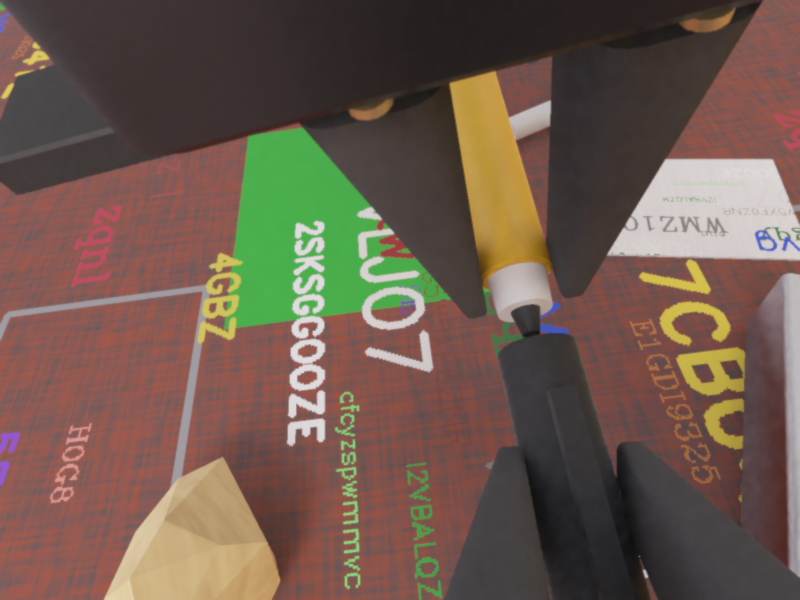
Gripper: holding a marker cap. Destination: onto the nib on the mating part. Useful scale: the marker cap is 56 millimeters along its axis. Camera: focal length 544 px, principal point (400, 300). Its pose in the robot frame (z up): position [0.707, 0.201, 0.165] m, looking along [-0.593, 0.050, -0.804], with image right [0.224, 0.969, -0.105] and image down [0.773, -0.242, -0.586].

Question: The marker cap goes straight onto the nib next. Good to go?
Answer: Yes. It's lined up and straight, so push it straight on.
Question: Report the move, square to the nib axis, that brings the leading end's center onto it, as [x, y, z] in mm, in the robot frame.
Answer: [0.0, -0.2, 0.1]
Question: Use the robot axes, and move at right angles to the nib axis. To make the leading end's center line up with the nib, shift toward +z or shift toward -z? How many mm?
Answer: 0.1 mm +z
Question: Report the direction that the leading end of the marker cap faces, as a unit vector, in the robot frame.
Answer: [-0.97, 0.11, 0.20]
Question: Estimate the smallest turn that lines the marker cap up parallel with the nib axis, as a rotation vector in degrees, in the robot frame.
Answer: [0, 0, 0]
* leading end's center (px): (535, 347)
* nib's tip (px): (531, 334)
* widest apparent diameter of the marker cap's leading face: 80 px
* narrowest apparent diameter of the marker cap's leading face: 24 px
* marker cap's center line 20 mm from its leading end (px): (560, 445)
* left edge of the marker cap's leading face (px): (497, 356)
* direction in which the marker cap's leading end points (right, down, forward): [-0.13, -0.89, 0.43]
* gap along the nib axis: 3.0 mm
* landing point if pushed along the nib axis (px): (532, 334)
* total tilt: 0°
